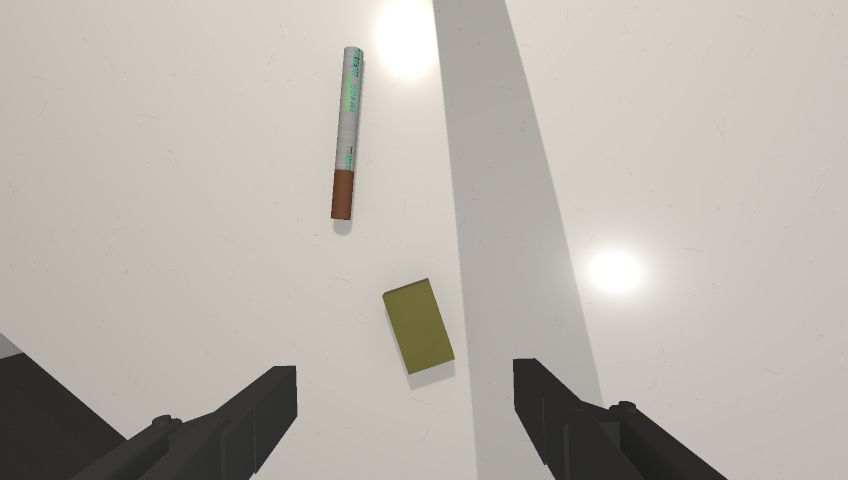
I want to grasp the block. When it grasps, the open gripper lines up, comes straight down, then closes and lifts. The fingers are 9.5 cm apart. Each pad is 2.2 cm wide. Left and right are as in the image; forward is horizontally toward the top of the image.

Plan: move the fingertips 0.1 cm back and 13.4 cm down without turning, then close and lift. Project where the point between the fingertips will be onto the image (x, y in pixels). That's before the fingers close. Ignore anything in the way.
(413, 320)

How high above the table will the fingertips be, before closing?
1.5 cm

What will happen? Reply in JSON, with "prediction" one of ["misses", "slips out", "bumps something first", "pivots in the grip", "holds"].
{"prediction": "holds"}
